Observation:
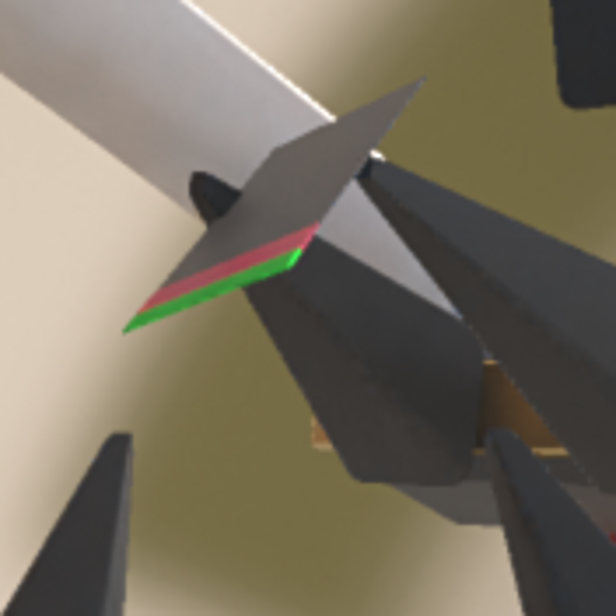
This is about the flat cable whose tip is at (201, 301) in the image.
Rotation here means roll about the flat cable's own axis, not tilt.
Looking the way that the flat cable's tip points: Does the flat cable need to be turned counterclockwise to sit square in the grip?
Yes

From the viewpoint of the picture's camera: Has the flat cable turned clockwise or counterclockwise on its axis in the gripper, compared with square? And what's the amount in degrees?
Counterclockwise, 18°

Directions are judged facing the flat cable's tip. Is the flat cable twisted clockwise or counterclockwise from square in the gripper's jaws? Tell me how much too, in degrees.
Counterclockwise, 18°

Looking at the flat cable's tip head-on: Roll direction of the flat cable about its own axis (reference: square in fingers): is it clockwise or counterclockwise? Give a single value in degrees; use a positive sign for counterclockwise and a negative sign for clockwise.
18
